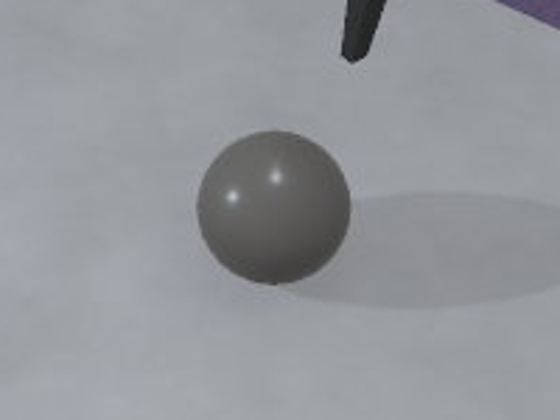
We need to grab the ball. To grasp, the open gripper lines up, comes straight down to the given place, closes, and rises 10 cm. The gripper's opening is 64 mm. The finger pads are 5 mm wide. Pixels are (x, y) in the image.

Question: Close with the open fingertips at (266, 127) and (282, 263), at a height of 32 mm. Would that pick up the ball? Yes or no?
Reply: Yes
